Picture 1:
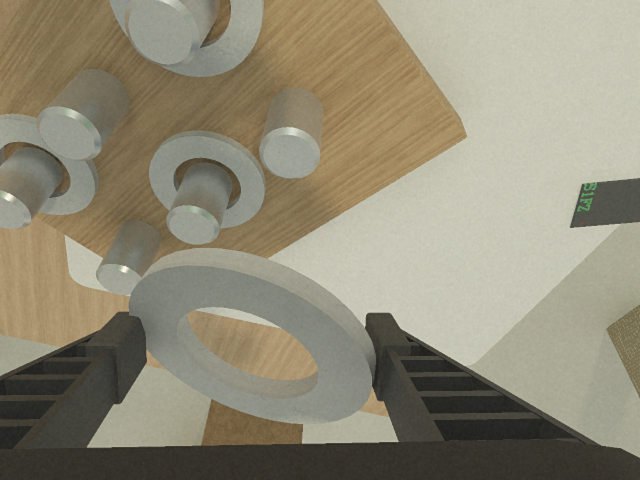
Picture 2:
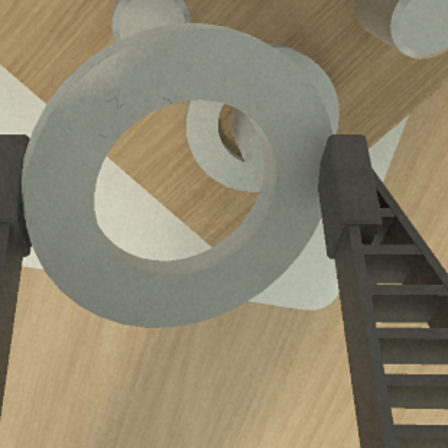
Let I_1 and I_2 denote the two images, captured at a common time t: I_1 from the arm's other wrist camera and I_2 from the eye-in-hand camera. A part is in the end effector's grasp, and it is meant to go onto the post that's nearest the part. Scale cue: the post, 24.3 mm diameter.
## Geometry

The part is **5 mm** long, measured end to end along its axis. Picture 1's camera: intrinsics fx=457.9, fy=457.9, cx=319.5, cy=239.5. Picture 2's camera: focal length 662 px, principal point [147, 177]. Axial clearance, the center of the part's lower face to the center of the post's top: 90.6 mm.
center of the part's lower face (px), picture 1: [254, 338]
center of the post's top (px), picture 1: [289, 157]
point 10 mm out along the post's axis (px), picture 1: [286, 172]
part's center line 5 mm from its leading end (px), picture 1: [246, 356]
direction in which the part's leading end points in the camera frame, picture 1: [0.27, -0.66, 0.71]
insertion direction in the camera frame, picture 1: [0.04, -0.69, 0.72]
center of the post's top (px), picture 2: [152, 27]
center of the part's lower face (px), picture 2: [179, 180]
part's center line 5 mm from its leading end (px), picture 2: [188, 191]
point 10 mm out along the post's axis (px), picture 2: [153, 34]
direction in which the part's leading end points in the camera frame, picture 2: [-0.27, -0.40, 0.88]
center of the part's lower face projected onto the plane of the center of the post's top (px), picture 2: [152, 58]
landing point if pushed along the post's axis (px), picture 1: [289, 135]
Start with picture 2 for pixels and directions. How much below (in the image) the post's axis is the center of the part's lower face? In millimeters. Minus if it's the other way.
9.7
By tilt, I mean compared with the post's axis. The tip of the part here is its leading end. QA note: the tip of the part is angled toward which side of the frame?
Left
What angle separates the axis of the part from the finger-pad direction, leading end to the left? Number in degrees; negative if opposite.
18
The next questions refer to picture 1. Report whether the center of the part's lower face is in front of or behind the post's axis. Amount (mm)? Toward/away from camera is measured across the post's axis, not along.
in front, 9.7 mm
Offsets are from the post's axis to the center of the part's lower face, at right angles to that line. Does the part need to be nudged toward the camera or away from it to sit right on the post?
Away from it
